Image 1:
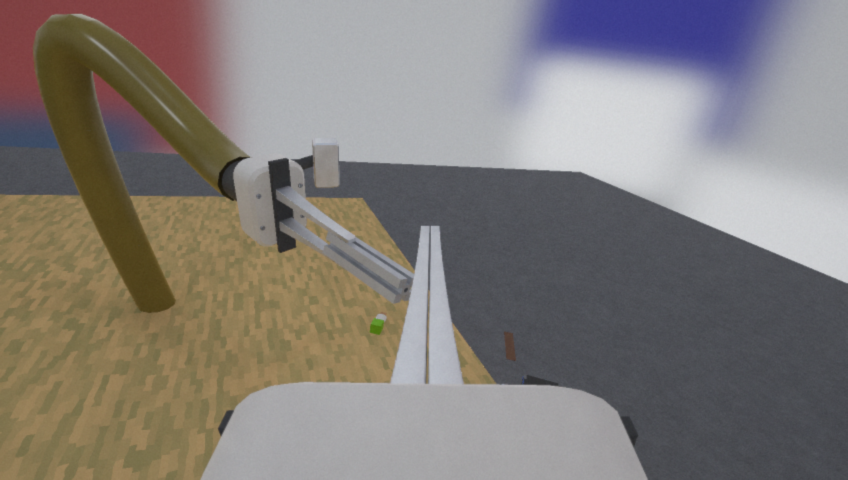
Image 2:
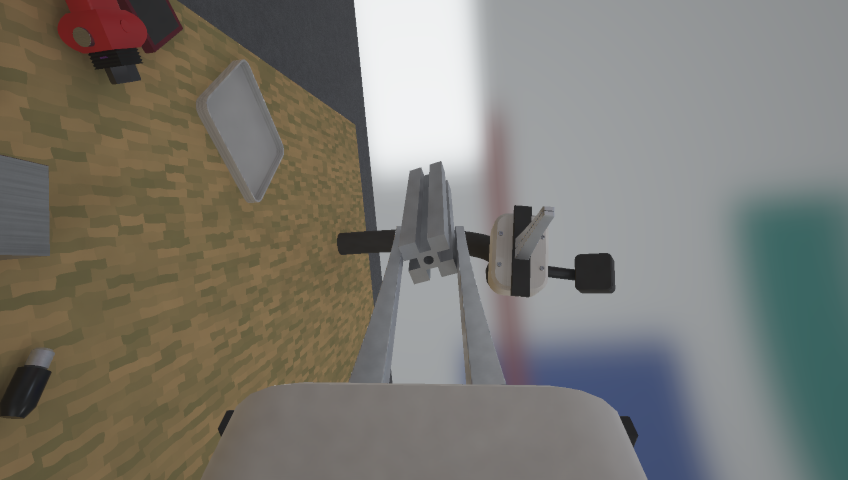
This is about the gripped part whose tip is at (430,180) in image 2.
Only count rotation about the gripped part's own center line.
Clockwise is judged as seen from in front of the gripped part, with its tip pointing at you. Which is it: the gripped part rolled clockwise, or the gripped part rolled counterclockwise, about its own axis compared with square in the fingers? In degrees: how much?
18 degrees clockwise
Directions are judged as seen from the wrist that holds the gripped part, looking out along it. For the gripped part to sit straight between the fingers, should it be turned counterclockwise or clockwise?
Clockwise
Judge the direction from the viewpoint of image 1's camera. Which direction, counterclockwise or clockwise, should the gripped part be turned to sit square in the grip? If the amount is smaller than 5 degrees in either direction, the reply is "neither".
Counterclockwise
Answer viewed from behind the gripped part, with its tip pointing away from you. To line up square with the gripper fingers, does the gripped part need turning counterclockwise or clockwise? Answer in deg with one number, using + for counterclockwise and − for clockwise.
-18
